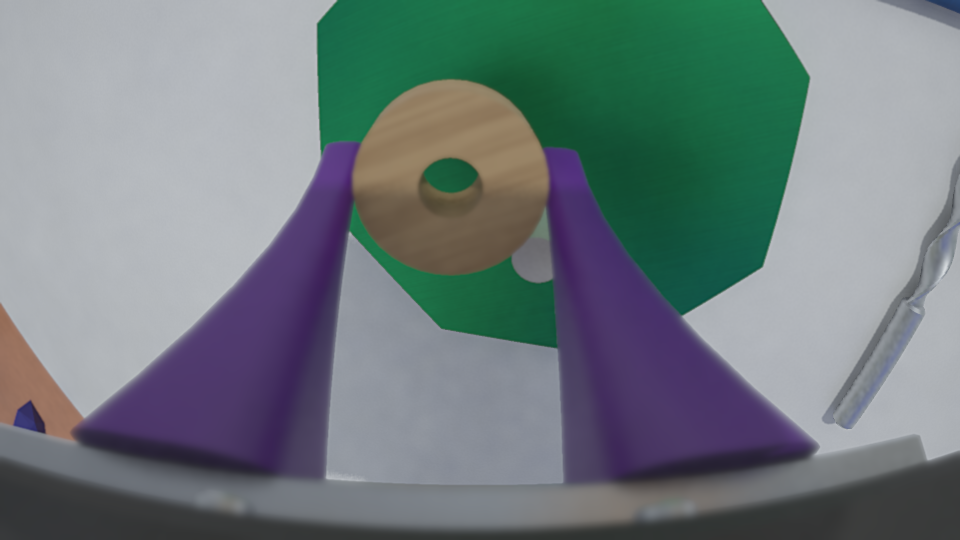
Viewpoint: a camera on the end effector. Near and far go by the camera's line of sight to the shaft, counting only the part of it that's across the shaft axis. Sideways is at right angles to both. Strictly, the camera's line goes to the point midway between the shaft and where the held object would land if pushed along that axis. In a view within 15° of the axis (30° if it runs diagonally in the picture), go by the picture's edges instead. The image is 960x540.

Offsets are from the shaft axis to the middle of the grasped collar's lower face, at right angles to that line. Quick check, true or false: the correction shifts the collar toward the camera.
False
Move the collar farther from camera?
Yes
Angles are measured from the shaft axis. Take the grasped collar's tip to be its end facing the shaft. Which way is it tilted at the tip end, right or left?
left
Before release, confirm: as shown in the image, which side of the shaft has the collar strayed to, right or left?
Left
